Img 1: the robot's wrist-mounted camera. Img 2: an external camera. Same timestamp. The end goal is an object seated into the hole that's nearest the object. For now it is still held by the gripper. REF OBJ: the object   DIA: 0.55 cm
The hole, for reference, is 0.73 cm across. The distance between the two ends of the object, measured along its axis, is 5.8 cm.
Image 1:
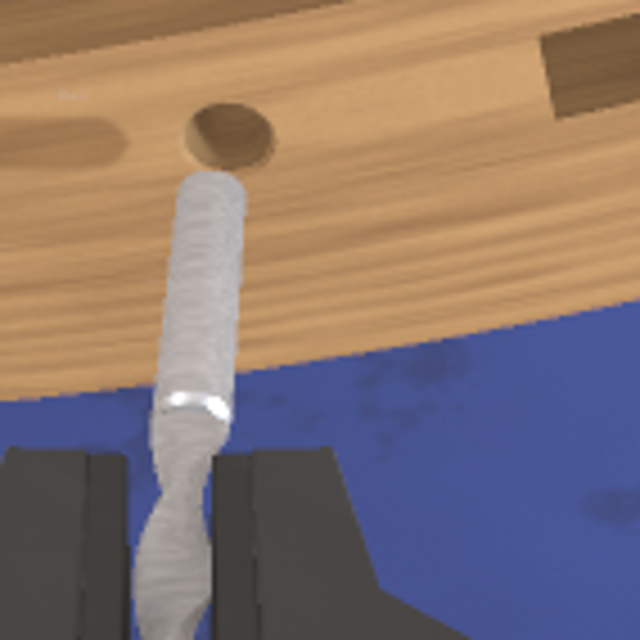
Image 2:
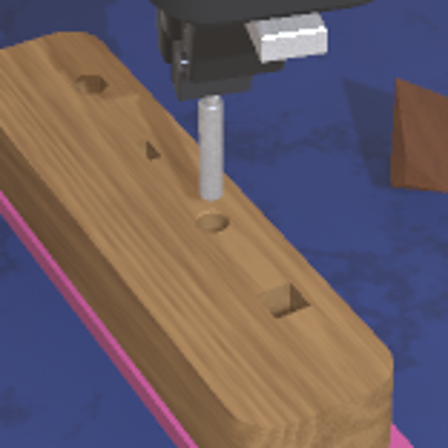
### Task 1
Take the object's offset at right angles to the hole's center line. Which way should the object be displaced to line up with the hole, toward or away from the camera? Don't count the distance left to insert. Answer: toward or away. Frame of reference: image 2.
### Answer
toward
